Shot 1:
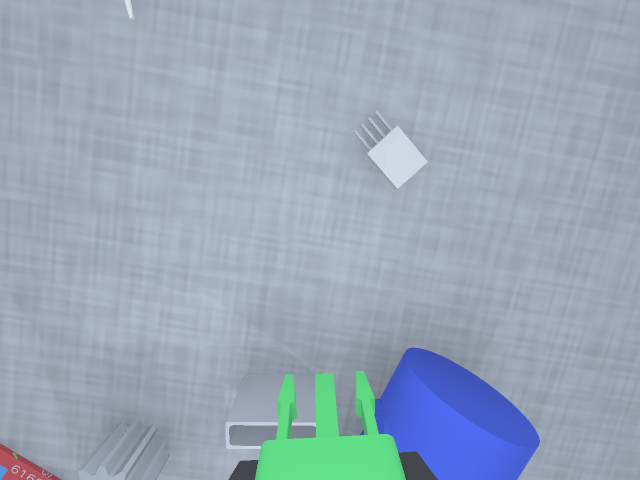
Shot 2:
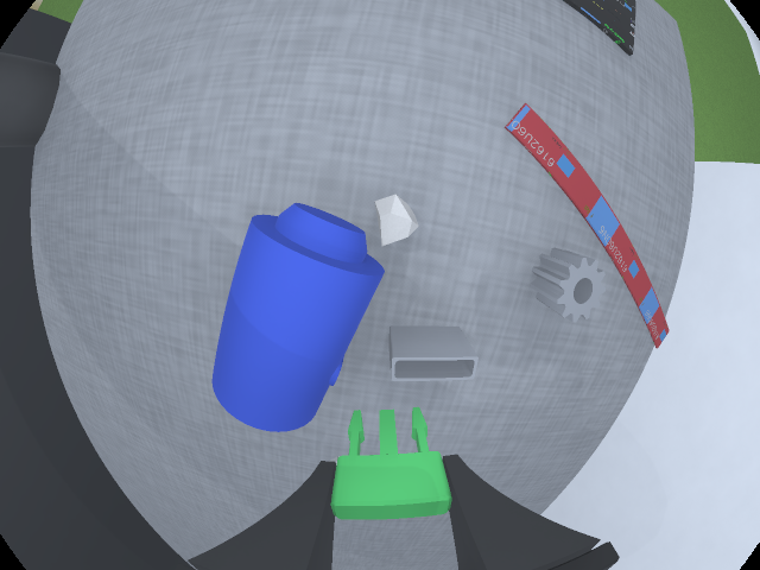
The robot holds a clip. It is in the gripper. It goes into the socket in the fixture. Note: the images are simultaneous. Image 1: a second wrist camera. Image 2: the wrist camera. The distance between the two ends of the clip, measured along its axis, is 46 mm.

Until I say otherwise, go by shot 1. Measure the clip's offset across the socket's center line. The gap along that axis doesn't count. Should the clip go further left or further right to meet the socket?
left
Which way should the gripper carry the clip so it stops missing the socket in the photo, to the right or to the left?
It should carry it to the left.
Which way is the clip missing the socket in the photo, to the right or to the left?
It's missing it to the right.
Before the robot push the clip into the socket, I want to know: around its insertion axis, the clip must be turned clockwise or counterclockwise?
Clockwise
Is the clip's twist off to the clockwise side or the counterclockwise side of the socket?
counterclockwise
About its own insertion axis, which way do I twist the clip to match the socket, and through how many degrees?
Clockwise, through 4 degrees.
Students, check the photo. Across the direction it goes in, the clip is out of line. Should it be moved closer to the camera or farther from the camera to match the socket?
Farther
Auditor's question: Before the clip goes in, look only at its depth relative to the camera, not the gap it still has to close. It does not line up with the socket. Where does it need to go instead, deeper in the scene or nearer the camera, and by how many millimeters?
Deeper in the scene, 22.2 mm
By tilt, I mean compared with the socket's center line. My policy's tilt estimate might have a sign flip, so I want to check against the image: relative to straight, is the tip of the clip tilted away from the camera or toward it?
The tip is tilted toward the camera.
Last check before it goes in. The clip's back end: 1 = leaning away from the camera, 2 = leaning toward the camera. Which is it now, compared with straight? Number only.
1
